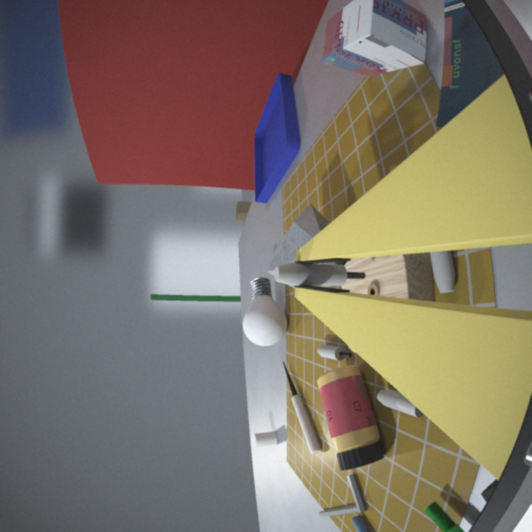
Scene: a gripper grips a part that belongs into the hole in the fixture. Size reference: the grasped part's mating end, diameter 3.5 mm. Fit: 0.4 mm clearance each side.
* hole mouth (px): (372, 292)
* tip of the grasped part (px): (364, 275)
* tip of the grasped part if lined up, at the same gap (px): (364, 292)
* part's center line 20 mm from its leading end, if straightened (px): (331, 275)
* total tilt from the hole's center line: 0°
